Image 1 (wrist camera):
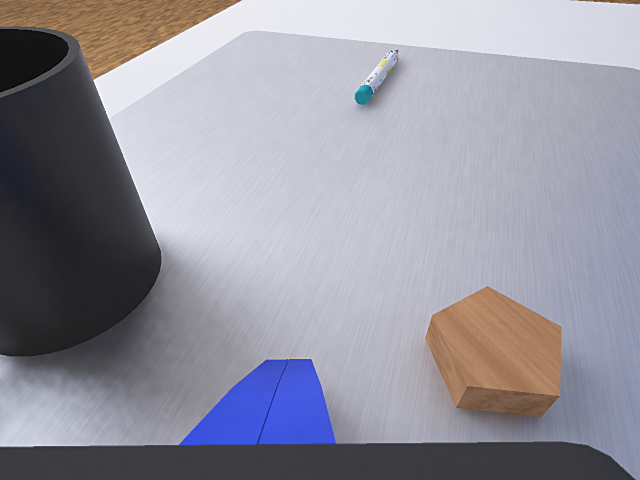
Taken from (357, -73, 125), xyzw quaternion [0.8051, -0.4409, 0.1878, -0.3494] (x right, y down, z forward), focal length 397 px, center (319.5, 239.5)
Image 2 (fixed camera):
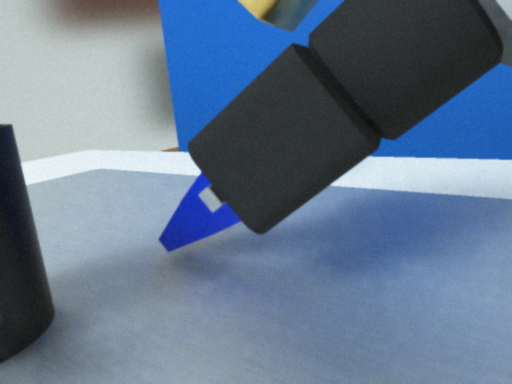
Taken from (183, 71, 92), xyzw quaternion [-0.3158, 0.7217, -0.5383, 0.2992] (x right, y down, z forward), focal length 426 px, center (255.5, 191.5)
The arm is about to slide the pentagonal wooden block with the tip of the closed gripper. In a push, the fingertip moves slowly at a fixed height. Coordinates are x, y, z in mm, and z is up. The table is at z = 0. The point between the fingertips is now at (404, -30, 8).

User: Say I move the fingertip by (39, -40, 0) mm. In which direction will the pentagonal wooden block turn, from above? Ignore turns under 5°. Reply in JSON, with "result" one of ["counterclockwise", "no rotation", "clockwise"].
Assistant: {"result": "clockwise"}

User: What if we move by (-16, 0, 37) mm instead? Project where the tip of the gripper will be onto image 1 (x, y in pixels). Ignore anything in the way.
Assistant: (238, 345)

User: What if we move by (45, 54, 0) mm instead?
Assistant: (250, 231)
